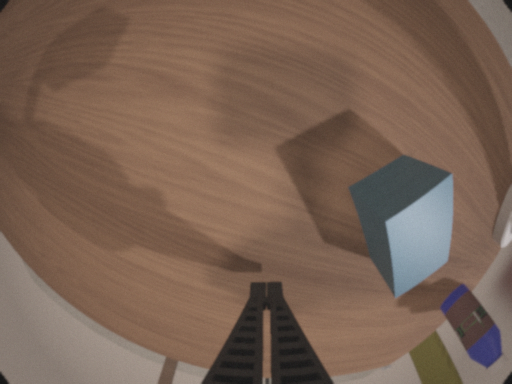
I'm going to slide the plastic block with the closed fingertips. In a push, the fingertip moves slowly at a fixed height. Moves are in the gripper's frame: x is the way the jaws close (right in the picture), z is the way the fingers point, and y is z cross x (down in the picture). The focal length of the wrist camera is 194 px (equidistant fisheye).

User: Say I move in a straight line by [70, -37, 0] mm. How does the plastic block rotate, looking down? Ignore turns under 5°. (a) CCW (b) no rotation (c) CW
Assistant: b

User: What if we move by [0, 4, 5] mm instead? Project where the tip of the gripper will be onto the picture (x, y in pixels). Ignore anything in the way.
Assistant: [266, 283]
